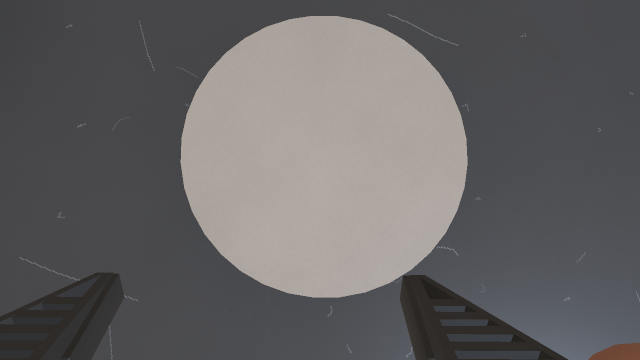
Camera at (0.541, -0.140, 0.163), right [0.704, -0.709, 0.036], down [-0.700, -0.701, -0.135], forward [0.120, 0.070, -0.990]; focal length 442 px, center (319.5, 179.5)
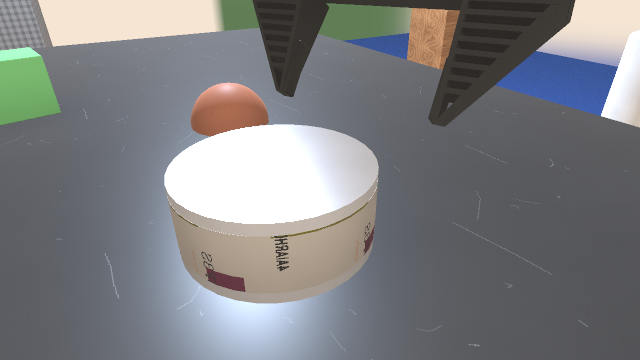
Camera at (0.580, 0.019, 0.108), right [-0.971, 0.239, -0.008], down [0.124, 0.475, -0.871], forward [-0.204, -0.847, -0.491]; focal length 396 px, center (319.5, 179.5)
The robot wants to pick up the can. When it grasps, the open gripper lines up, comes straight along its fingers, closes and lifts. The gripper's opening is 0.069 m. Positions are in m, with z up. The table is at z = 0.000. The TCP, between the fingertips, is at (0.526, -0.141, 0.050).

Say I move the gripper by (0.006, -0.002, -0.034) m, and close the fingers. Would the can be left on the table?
Yes
